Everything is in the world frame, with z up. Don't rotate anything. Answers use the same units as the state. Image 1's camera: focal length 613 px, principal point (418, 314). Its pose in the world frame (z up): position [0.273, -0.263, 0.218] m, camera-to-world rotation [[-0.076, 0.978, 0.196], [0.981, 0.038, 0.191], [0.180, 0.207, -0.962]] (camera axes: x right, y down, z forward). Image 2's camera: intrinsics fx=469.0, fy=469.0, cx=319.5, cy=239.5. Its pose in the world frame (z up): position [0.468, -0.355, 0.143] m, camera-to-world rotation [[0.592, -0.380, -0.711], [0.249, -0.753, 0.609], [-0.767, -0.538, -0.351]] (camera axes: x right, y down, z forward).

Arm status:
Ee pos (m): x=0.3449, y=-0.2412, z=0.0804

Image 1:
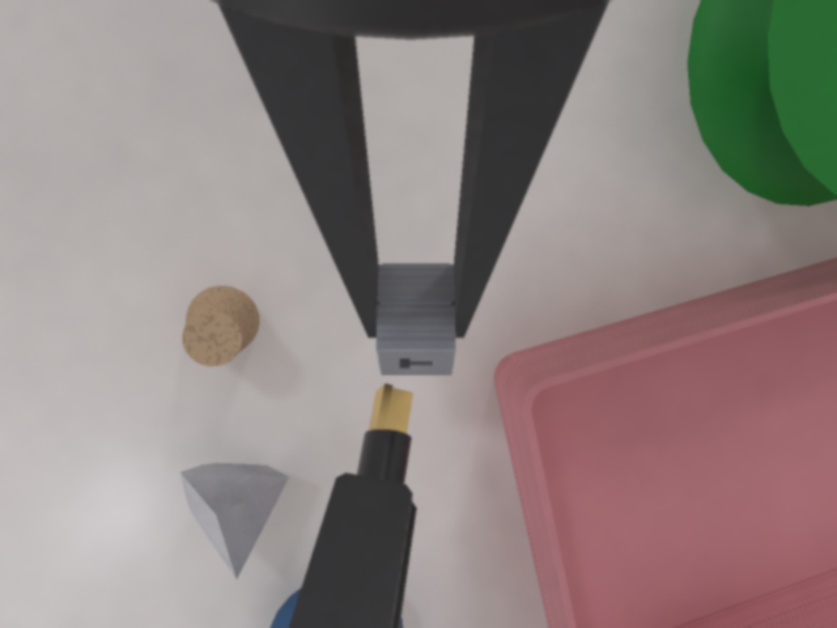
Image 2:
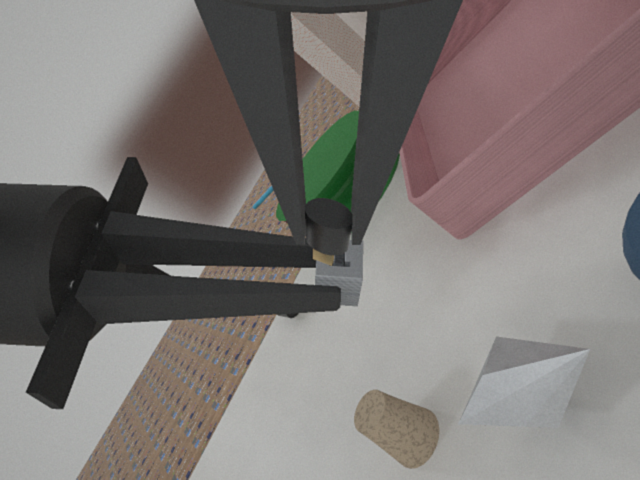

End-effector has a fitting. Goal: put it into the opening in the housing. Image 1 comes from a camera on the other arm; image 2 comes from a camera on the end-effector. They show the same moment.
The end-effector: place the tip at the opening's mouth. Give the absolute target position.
x=0.3405, y=-0.2344, z=0.0708
